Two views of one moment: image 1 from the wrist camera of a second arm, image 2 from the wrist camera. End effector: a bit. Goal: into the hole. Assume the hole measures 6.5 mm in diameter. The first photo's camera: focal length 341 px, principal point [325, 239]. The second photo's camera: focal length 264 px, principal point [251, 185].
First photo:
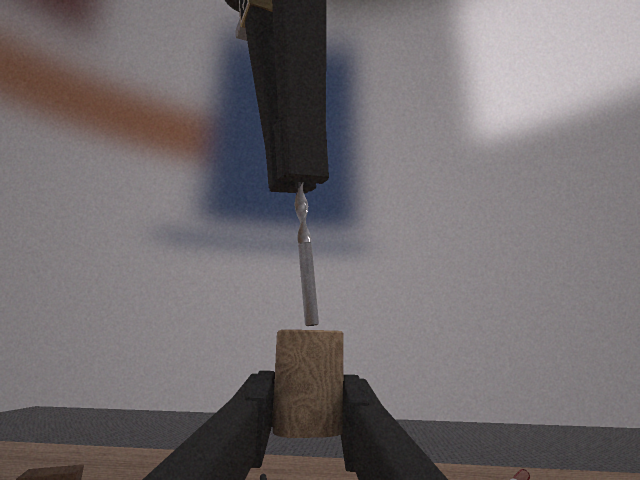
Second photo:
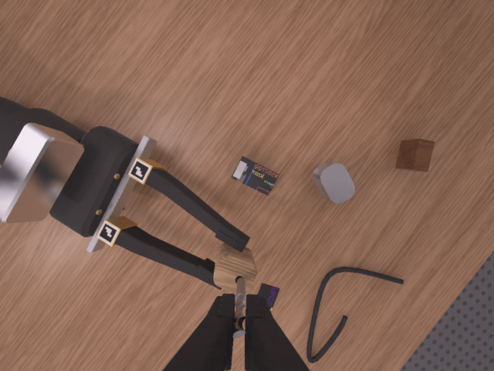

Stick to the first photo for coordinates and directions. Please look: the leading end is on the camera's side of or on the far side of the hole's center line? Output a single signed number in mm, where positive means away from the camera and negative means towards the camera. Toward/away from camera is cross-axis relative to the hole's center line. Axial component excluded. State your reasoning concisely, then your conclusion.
The first photo: leading end at [312, 325], hole at [313, 331]
The second photo: leading end at [241, 281], hole at [239, 280]
Let g be the gap along the axis, d the offset away from the first photo's camera, and s the offset to the right in the first photo
s ≈ -0.6 mm
In the first photo it looks 2.4 mm out along the axis: 1.0 g - 0.03 d = 2.4
In the second photo it looks 1.2 mm across the axis (right is positive): 0.83 d - 0.55 s = 1.2
Solving: g = 2.4 mm, d = 1.0 mm
Answer: 1.0
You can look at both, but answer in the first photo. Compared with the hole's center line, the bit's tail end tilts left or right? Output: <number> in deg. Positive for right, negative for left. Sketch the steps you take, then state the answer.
Leading end at [312, 325]
50 mm back along its center line: [301, 210]
If it were straight, that would be at [315, 214]
The difference has a component of 12.9 px left
At about 2.2 px/mm, that's 12.9 / 2.2 = 5.9 mm
Its tail end leans asin(5.9 / 50) = 7° that way, so its leading end points right
Answer: -7
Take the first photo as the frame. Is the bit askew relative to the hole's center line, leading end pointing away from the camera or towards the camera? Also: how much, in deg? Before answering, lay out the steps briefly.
Leading end at [312, 325]
50 mm back along its center line: [301, 210]
If it were straight, that would be at [315, 214]
The difference has a component of 5.2 px towards the camera
At about 0.79 px/mm, that's 5.2 / 0.79 = 6.6 mm
Its tail end leans asin(6.6 / 50) = 8° that way, so its leading end points away from the camera
Answer: away, 8°
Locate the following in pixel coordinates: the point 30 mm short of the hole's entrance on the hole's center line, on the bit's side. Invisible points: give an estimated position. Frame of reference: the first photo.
[315, 261]
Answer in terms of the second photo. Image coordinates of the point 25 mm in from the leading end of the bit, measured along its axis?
[240, 292]
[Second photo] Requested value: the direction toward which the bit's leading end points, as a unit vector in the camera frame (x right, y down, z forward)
[-0.03, 0.07, 1.00]
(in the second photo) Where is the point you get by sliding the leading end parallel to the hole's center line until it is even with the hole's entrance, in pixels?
[241, 280]
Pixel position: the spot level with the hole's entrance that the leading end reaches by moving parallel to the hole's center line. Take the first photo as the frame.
[311, 331]
